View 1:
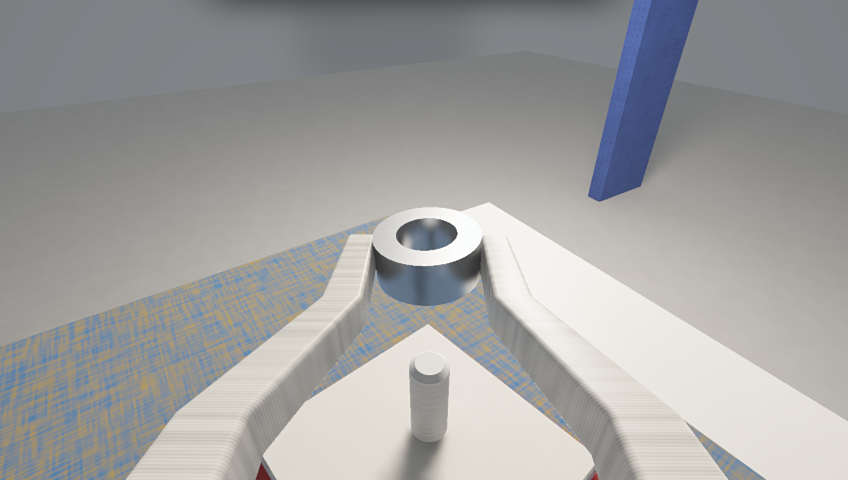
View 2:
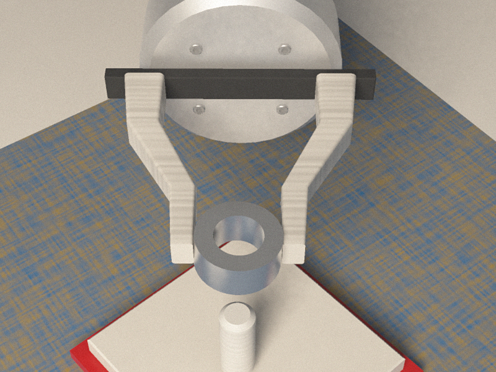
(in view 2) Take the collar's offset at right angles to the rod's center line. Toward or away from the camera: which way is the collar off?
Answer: Toward the camera
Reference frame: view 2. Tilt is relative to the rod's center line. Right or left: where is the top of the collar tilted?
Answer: right
